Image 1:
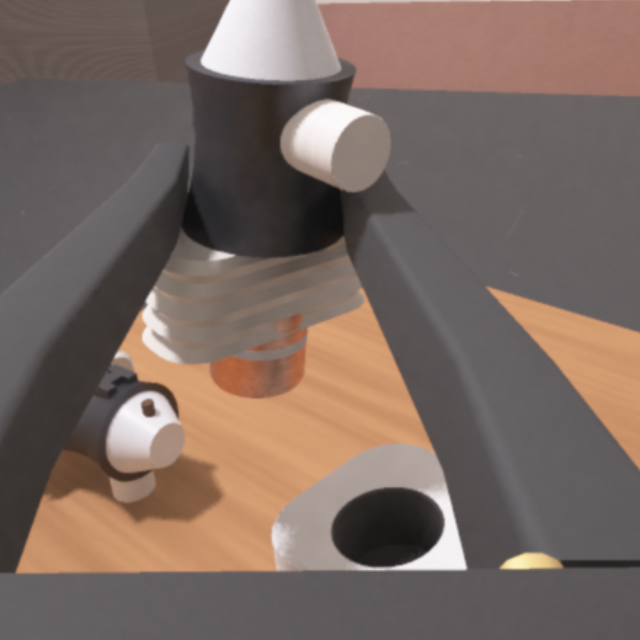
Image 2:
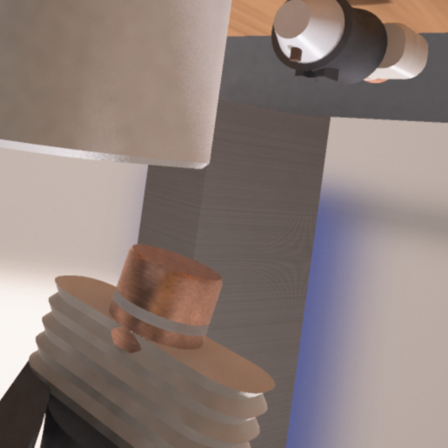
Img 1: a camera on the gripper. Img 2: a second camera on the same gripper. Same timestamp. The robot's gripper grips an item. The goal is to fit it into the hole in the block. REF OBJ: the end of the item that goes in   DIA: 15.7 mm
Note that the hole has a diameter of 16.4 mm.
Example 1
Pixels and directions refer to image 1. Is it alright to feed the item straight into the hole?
No. Tilt the item's back end 11° left, pivoting on its tip. Move the item 17 mm right and 22 mm toward the camera. Then push it straight in.
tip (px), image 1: (257, 373)
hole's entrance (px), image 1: (387, 525)
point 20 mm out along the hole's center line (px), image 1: (373, 410)
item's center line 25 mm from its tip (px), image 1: (263, 233)
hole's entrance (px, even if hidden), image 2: (68, 150)
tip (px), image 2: (176, 261)
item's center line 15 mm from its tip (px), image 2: (147, 350)
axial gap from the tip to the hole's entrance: 16 mm
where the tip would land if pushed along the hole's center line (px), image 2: (190, 162)
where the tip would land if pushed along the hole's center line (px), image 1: (270, 455)
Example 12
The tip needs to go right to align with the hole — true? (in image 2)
no
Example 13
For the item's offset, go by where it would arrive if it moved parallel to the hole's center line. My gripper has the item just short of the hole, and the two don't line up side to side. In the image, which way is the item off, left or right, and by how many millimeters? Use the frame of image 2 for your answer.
Right, 17 mm
